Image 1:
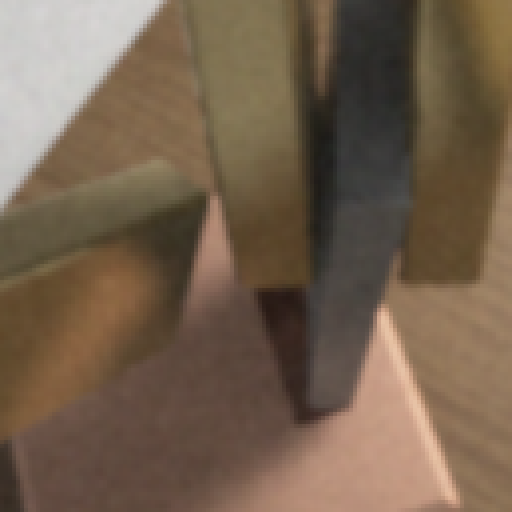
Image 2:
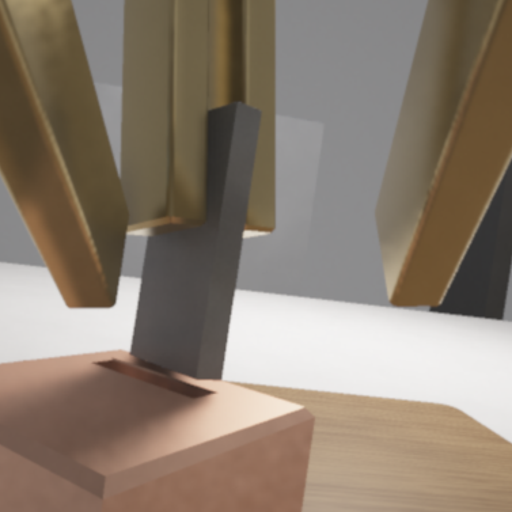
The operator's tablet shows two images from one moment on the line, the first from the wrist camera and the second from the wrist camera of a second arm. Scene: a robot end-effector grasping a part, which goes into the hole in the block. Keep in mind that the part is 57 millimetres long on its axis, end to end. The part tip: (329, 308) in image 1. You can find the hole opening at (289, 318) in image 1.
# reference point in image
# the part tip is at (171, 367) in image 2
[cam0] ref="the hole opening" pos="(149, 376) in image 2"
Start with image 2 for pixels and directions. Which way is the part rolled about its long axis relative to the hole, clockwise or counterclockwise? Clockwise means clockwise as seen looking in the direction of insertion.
clockwise
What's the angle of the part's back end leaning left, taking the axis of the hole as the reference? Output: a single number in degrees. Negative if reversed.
-1
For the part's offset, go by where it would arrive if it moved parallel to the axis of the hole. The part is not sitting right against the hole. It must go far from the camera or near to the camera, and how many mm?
Near to the camera, by 3.9 mm.
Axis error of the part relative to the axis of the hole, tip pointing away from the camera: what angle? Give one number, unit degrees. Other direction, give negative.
-6
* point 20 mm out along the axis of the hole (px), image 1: (283, 268)
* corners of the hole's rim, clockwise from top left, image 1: (236, 234), (281, 220), (346, 408), (298, 425)
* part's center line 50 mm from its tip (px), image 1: (364, 111)
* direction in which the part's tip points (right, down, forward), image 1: [-0.08, 0.49, 0.87]
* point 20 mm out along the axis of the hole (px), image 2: (161, 283)
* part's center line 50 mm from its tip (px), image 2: (205, 146)
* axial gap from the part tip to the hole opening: 1.5 mm
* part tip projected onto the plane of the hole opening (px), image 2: (171, 373)
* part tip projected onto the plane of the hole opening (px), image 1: (329, 311)
